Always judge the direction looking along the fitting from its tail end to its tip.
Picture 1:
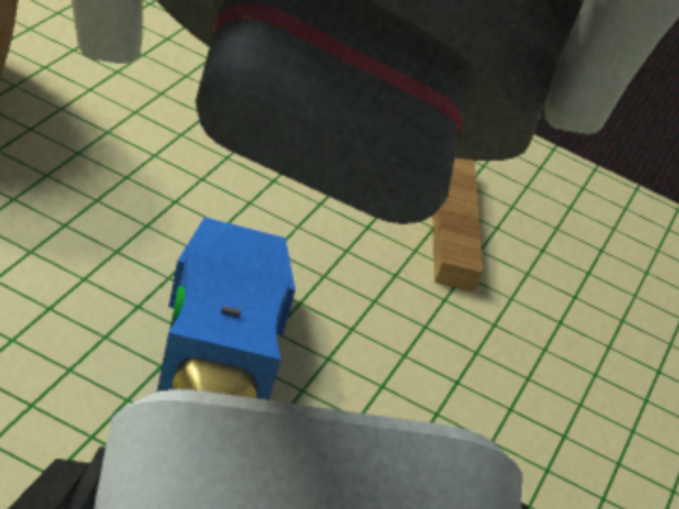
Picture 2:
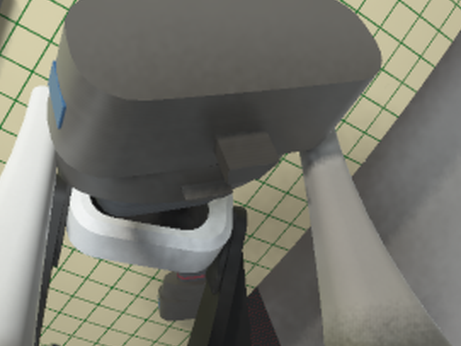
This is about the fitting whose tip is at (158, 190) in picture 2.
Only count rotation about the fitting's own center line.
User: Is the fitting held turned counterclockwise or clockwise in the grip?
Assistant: counterclockwise

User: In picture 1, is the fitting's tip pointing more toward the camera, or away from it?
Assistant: toward
